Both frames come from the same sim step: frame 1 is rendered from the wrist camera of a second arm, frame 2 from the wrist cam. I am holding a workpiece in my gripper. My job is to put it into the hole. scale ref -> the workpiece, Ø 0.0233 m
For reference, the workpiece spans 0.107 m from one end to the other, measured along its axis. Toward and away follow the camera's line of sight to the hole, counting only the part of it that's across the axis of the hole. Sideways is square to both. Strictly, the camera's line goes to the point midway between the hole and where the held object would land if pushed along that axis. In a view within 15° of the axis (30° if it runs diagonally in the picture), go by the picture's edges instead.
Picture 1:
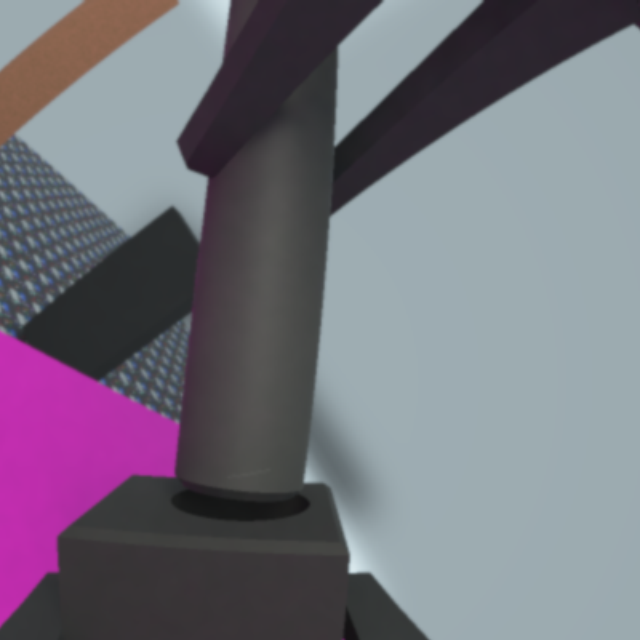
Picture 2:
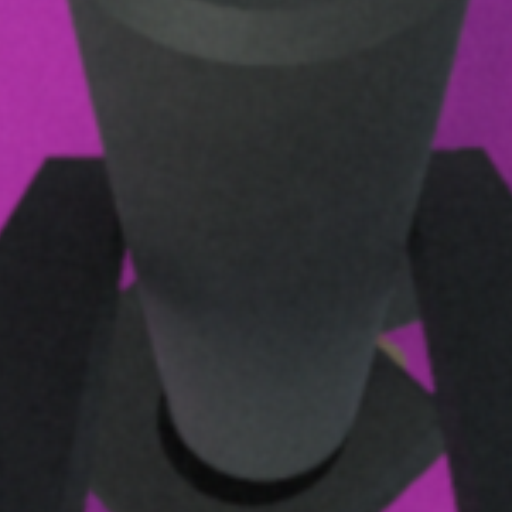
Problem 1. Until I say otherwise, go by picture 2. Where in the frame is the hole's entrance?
(253, 413)
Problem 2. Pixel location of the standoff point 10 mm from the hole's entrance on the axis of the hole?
(242, 394)
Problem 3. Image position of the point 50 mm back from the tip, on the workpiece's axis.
(265, 256)
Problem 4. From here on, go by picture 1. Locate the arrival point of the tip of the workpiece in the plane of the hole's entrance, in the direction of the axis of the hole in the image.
(237, 497)
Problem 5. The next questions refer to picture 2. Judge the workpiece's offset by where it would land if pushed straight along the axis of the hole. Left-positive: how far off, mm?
-2.3 mm
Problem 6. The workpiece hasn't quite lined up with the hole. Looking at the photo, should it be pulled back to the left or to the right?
It should be pulled back to the left.
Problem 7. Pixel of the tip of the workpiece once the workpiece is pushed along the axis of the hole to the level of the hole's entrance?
(264, 396)
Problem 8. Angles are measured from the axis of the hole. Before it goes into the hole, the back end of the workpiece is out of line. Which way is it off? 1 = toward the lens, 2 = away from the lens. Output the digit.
1
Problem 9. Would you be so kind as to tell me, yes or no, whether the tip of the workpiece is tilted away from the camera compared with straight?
Yes
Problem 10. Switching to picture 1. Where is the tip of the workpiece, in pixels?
(237, 489)
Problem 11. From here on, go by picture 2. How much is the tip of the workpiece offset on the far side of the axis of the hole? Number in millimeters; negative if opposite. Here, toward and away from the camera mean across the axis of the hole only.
1.5
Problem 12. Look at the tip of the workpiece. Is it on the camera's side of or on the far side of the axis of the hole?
Far side
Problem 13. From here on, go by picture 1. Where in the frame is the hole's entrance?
(240, 500)
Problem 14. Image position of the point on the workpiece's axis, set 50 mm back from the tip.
(266, 216)
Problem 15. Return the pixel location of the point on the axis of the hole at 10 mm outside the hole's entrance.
(242, 444)
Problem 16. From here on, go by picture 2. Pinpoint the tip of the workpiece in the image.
(263, 393)
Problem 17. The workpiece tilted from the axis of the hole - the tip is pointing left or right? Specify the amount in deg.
Left, 6°
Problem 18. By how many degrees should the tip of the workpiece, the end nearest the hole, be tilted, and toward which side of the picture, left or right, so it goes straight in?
6° to the right
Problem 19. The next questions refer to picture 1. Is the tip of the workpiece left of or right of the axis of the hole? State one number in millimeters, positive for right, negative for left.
-0.5
